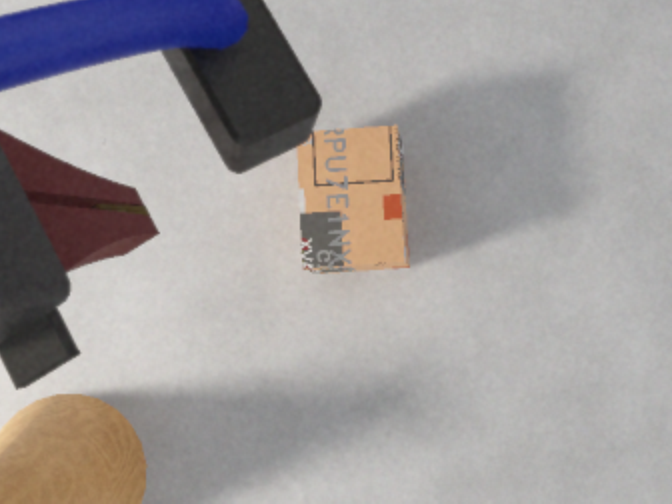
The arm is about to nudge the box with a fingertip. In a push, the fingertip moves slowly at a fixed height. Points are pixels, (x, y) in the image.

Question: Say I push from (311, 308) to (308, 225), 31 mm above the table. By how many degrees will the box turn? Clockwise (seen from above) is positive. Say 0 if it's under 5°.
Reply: 30

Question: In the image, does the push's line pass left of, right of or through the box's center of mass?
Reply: Left of it

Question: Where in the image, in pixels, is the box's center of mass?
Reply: (354, 202)

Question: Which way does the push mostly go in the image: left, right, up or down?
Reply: up
